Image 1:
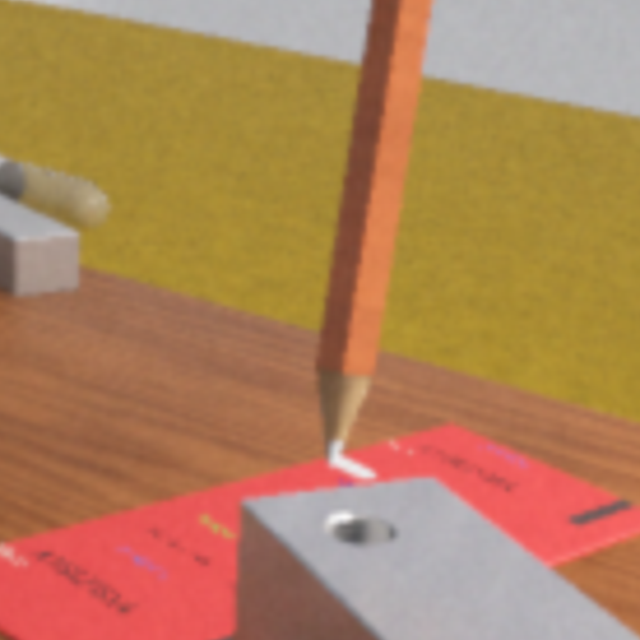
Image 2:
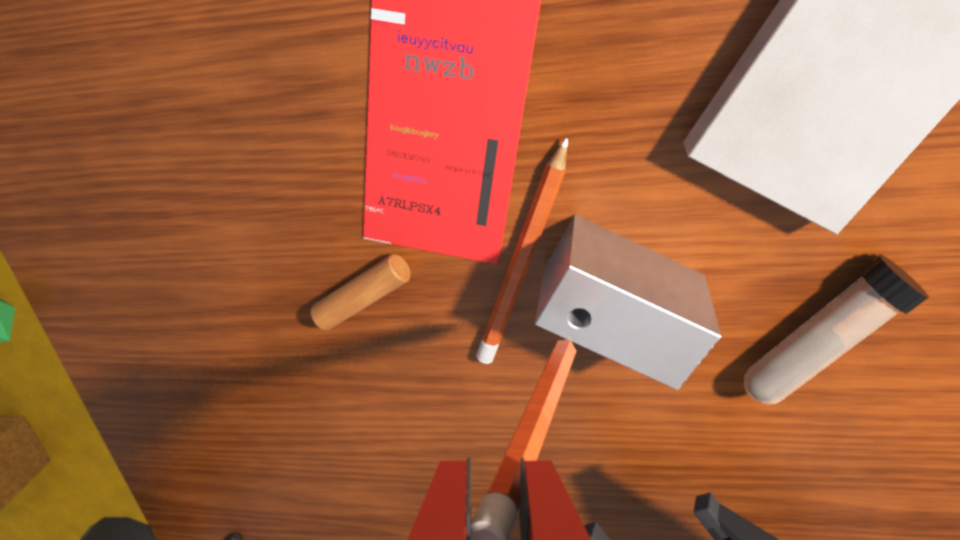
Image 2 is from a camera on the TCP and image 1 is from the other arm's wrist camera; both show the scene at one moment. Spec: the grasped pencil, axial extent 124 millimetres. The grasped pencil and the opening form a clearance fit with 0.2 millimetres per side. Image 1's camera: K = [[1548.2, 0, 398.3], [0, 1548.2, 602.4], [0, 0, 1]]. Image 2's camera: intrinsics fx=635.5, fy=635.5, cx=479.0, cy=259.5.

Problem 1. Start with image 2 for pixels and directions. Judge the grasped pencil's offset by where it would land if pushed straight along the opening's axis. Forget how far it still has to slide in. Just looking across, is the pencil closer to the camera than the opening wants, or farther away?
farther away
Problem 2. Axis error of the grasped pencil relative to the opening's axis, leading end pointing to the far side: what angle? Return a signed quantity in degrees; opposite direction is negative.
15
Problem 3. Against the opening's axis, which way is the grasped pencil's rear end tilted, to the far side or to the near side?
near side
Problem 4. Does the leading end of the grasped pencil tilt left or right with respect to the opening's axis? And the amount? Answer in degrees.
right, 6°
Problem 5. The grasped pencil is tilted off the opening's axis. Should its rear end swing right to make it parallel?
yes
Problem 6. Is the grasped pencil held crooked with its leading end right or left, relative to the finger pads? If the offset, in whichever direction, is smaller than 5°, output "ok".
right
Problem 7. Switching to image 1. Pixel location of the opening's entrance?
(360, 529)
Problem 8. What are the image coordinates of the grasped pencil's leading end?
(329, 464)
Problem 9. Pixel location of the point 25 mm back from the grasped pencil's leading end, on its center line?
(359, 274)
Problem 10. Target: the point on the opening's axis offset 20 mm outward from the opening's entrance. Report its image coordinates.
(373, 390)
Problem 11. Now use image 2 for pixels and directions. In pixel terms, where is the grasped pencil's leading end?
(569, 338)
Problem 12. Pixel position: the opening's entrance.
(579, 318)
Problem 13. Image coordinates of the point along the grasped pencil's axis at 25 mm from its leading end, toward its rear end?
(559, 363)
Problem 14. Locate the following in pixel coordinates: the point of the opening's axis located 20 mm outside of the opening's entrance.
(577, 348)
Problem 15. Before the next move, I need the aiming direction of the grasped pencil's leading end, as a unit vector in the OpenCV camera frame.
[0.27, -0.23, 0.93]
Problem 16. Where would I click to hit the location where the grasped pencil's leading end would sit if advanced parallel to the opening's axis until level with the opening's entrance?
(570, 325)
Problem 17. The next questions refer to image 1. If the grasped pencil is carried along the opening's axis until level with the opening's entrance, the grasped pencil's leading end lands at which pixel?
(324, 528)
